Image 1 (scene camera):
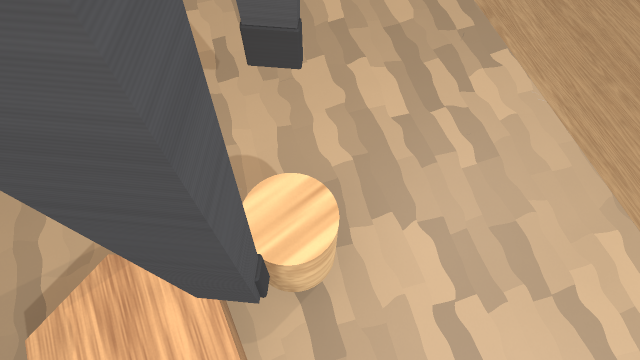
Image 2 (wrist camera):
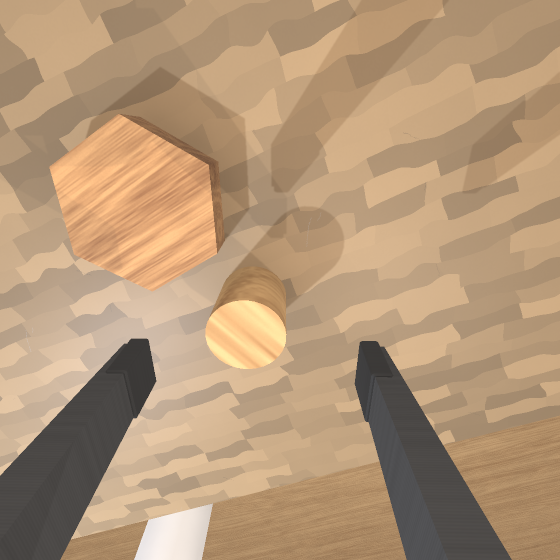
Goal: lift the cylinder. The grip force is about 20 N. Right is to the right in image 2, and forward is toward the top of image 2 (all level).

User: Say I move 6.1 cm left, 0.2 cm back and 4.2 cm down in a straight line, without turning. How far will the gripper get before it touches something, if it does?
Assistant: About 5.2 cm
